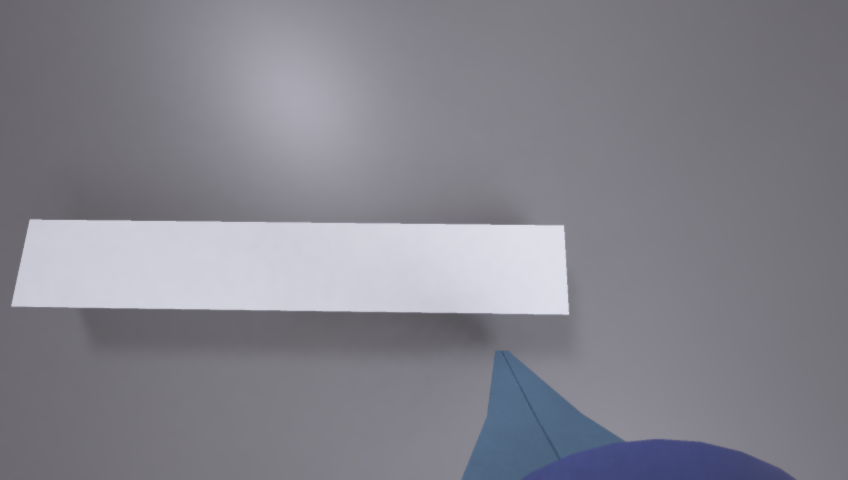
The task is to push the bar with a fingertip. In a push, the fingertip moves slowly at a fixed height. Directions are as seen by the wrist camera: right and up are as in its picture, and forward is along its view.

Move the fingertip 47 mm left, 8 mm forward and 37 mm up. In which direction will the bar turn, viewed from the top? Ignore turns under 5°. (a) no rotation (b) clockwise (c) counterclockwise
c
